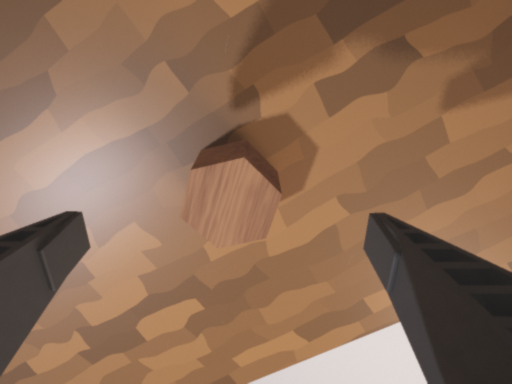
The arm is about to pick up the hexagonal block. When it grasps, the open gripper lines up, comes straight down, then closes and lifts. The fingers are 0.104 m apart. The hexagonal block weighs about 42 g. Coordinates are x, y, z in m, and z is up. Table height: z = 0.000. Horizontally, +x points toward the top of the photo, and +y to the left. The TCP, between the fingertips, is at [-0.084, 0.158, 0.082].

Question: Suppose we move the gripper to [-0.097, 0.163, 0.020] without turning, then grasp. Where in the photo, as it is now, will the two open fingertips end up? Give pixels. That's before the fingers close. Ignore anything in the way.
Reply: [136, 191] and [319, 192]

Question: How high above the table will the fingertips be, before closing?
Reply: 0.020 m

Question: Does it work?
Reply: Yes

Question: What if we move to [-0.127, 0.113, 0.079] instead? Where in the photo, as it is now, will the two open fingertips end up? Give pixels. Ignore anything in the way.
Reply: [214, 309] and [452, 310]
